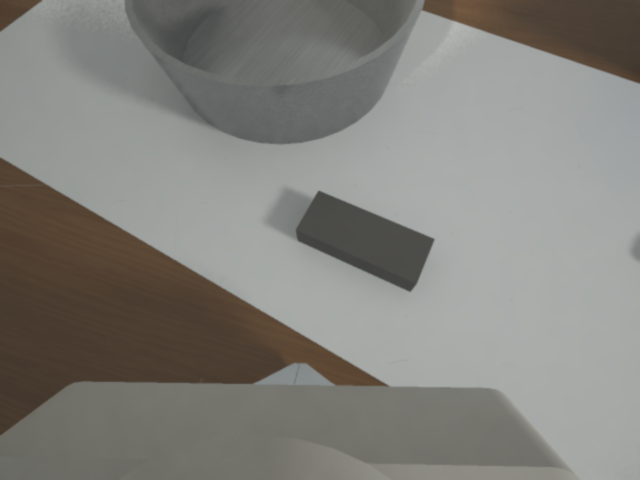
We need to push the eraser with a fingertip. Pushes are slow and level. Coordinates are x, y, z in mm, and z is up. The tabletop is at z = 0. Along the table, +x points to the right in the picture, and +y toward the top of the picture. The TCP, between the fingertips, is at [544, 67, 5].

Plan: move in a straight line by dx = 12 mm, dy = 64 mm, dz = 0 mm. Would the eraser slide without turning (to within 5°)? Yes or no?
No
